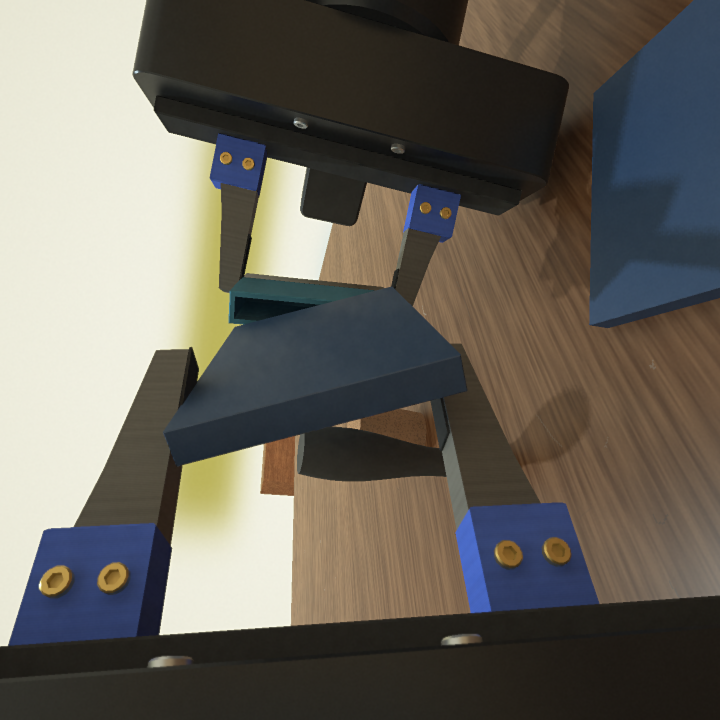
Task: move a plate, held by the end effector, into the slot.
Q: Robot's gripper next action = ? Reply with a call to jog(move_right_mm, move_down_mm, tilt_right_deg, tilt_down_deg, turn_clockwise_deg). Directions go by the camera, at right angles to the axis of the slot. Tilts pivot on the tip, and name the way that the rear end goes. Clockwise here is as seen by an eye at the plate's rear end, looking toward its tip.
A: jog(0.0, 0.1, 1, 0, 20)

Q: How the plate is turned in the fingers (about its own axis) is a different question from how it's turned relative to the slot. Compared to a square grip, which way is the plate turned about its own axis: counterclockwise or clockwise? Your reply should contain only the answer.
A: counterclockwise

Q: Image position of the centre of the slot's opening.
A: (316, 315)

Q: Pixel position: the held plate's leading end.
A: (316, 316)

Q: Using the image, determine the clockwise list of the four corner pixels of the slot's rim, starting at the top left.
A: (234, 296), (396, 312), (393, 333), (233, 318)

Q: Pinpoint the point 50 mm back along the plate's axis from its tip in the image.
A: (316, 360)

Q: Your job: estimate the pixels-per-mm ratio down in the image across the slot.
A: 3.0

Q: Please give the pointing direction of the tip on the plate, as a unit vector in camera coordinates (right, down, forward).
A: [-0.08, -0.28, 0.96]

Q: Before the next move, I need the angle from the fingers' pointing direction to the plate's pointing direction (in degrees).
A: 35°

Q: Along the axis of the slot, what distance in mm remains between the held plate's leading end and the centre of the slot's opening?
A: Unclear from nearly end-on: roughly 0 to 5 mm. A look from the side would settle it.

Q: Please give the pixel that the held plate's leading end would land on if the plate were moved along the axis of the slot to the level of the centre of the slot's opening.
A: (316, 315)
